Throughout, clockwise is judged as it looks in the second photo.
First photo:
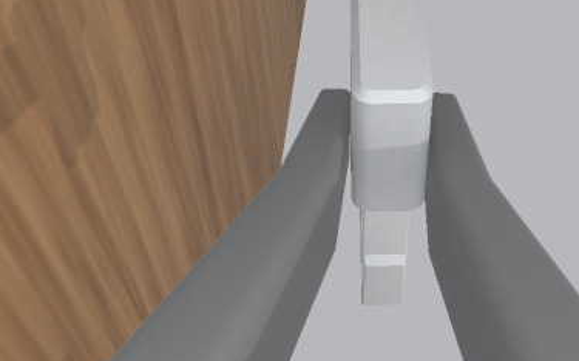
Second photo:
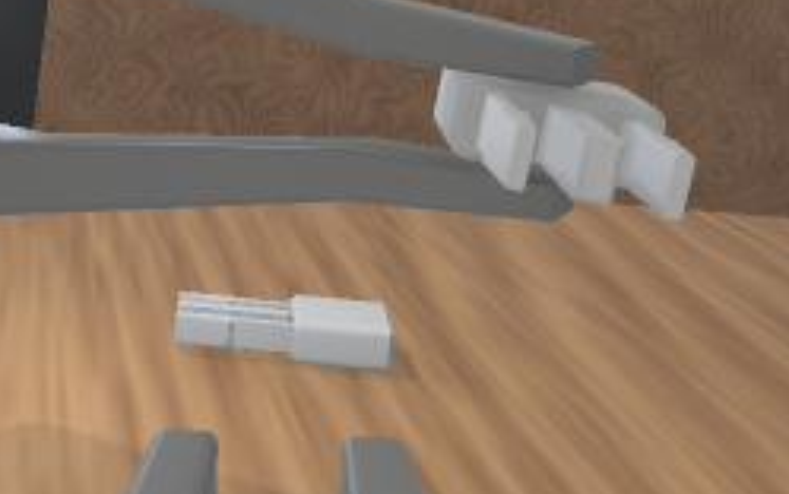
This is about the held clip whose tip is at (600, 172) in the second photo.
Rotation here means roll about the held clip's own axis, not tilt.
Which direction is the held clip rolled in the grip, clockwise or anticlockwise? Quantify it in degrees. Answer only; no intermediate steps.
4 deg clockwise

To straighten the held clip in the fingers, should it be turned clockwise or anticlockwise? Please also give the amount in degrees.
4 deg anticlockwise
